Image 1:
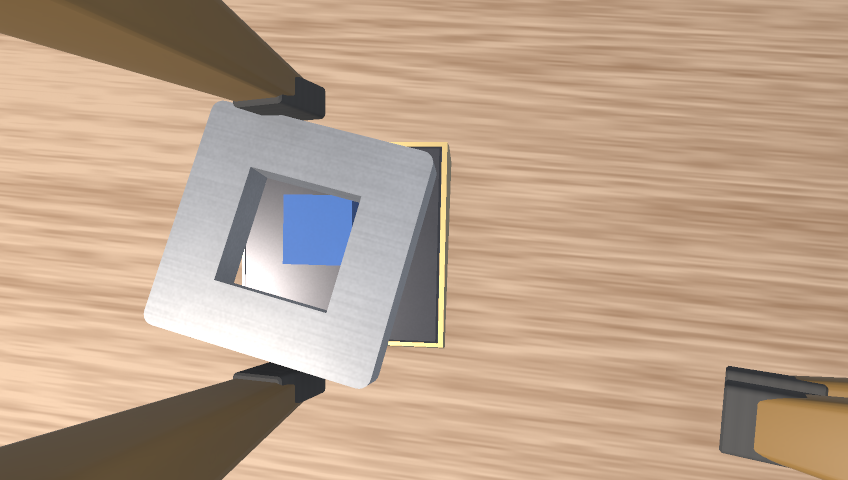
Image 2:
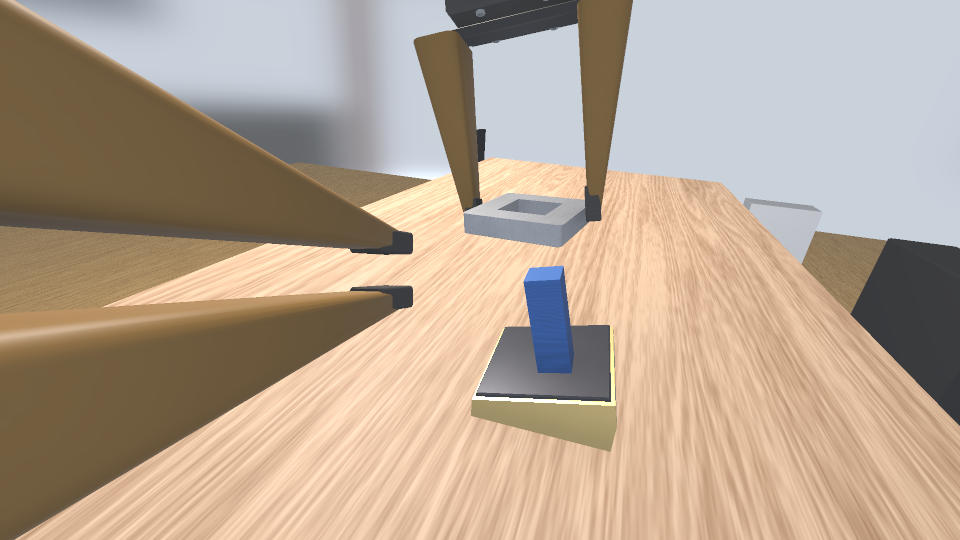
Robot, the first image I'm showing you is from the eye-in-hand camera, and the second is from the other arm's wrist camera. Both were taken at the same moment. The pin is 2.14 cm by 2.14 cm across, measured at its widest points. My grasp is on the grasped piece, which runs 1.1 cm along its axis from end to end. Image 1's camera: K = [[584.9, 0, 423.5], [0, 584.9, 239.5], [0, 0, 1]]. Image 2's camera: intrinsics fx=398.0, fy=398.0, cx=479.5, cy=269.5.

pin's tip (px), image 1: (317, 229)
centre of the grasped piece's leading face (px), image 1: (302, 244)
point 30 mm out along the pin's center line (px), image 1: (284, 231)
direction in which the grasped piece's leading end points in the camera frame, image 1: [0.09, 0.13, 0.99]
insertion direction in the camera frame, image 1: [0.10, -0.03, 0.99]
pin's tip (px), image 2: (543, 273)
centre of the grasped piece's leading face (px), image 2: (530, 225)
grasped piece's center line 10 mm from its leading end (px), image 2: (530, 208)
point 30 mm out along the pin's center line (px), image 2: (537, 225)
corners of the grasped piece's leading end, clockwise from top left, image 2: (462, 233), (508, 209), (592, 219), (560, 248)
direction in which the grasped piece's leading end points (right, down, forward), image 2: [0.03, 0.92, 0.39]
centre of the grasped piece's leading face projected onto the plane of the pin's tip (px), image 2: (537, 277)
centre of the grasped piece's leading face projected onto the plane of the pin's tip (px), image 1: (333, 240)
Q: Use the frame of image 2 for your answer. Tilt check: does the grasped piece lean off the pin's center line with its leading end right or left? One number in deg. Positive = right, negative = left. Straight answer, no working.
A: -9
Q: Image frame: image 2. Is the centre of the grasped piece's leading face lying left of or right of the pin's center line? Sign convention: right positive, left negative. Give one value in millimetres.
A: -4.0
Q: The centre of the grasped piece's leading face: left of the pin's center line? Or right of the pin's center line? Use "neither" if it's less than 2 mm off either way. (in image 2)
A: left
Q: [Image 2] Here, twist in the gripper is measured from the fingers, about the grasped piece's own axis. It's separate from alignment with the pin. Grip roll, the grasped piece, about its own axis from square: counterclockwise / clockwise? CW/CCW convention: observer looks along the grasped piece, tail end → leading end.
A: clockwise
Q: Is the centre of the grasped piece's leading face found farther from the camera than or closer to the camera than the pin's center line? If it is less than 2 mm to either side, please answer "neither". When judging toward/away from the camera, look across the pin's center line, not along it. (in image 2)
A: closer
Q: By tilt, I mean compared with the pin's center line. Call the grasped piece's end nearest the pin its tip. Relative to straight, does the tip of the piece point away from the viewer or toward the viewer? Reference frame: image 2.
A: away
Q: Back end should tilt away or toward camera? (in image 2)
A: away
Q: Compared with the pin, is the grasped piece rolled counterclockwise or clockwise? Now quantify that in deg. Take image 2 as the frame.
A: 14° clockwise
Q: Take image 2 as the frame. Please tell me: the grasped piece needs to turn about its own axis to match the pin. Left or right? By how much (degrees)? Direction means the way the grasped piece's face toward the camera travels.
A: 14° right
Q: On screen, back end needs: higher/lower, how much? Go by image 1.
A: Lower, 9°
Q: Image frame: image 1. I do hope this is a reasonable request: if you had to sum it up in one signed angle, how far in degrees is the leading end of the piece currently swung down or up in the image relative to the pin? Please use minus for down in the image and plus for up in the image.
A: -9°
